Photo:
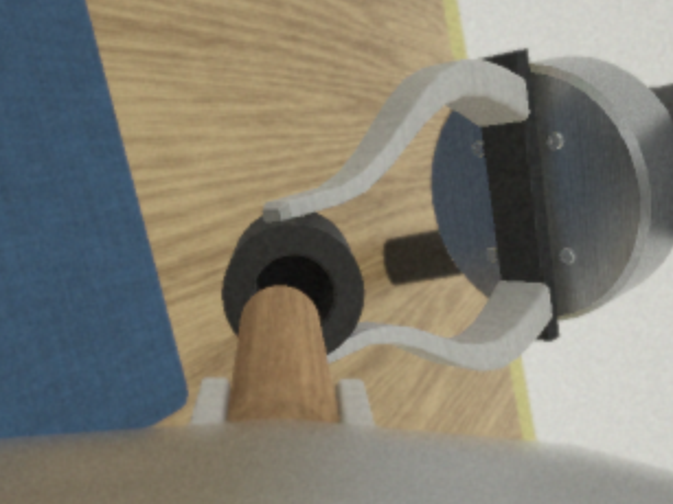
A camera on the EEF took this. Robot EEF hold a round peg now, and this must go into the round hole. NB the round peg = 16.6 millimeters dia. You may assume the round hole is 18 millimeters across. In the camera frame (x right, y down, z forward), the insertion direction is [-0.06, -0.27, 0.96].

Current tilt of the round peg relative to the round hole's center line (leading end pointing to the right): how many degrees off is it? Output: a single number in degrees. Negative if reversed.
-1

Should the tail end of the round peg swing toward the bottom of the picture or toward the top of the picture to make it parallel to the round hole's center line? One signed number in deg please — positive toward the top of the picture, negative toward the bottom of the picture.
+1

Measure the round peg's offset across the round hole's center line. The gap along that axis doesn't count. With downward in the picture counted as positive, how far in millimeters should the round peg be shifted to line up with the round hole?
-4 mm

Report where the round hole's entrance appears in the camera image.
(293, 295)

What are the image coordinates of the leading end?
(279, 321)

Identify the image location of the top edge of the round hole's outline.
(293, 256)

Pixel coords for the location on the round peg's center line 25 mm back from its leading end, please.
(281, 360)

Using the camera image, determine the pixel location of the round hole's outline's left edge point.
(253, 296)

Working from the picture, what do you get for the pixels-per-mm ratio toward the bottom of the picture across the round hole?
4.4

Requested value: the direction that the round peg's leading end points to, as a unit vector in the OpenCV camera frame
[-0.08, -0.29, 0.95]

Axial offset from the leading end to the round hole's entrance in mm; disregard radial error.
Hard to tell from nearly end-on: about 2 to 19 mm. A look from the side would settle it.

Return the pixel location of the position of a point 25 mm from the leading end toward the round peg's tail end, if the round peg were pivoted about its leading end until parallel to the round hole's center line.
(278, 357)

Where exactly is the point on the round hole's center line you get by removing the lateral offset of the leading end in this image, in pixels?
(293, 304)

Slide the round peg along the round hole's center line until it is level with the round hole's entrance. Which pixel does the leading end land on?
(280, 311)
